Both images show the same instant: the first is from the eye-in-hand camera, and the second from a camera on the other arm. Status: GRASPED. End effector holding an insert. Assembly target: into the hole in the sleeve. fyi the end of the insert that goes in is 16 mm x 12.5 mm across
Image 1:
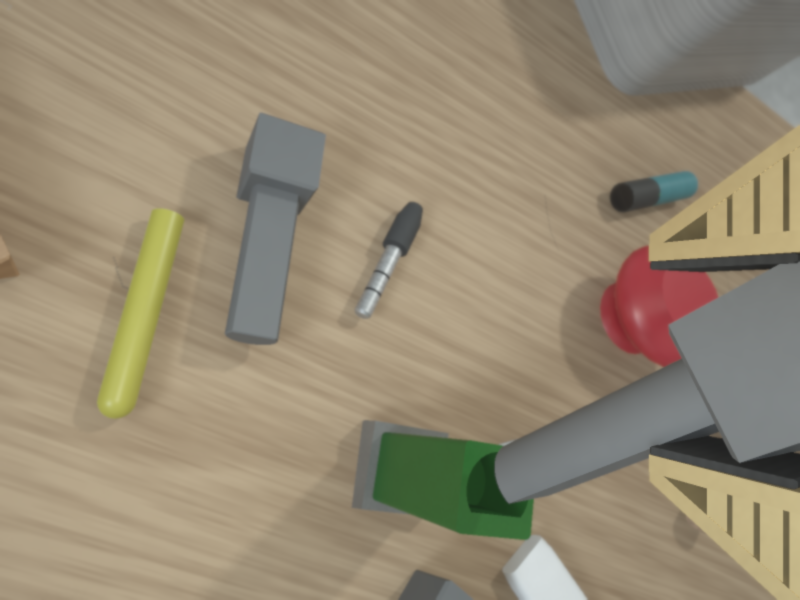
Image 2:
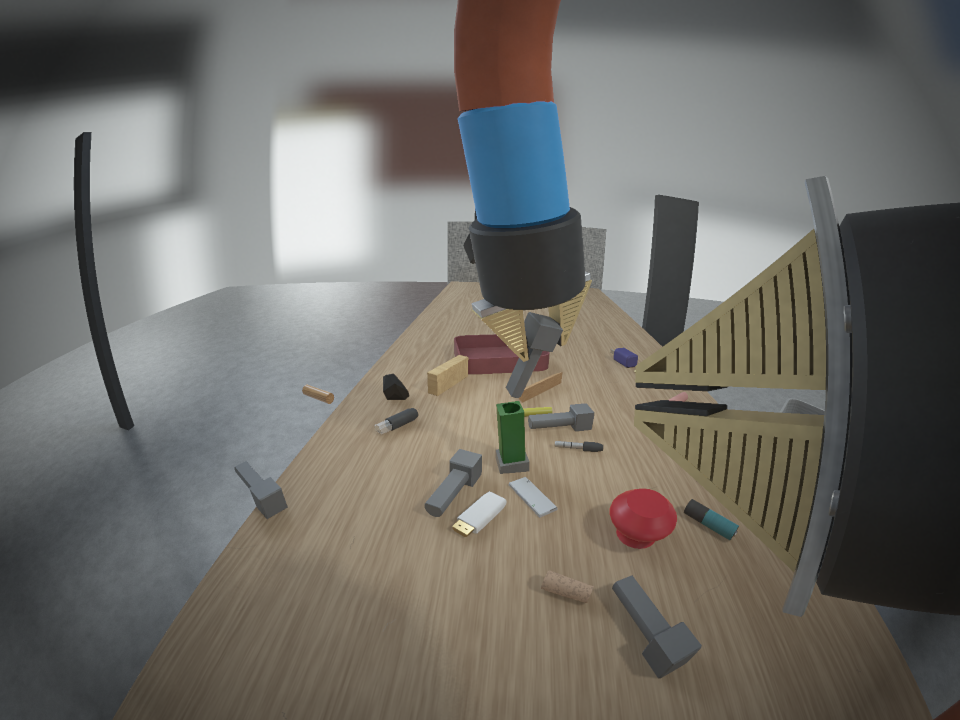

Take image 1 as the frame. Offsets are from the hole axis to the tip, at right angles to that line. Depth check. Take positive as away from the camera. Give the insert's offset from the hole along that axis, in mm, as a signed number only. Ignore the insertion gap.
-3.5
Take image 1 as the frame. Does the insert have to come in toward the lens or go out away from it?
out
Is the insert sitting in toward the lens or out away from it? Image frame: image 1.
in
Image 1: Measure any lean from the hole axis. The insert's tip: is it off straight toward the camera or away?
Toward, by 7°.
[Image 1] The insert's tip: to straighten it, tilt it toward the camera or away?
Away, by 7°.
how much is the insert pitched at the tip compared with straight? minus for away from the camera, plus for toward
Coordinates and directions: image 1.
+7°
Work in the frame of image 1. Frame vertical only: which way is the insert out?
Toward the top
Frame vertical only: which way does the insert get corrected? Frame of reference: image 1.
Toward the bottom
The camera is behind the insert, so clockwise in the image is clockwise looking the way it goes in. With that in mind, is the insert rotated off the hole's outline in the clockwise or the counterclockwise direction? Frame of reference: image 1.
It's rotated off in the counterclockwise direction.
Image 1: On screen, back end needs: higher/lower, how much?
Lower, 24°
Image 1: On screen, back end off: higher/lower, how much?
Higher, 24°
